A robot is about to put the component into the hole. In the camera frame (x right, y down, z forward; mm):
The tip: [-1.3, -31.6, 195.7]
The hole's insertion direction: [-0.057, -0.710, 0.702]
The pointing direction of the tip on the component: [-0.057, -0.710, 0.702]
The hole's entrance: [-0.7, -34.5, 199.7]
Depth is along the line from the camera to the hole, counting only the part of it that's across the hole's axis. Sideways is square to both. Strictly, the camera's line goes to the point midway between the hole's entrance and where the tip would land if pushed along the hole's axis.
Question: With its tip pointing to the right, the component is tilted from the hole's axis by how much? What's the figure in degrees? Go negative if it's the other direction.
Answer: 0.0

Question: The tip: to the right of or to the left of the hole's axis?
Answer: Left

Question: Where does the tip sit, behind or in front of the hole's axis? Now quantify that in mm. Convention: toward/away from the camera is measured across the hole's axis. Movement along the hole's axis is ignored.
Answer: 1 mm in front
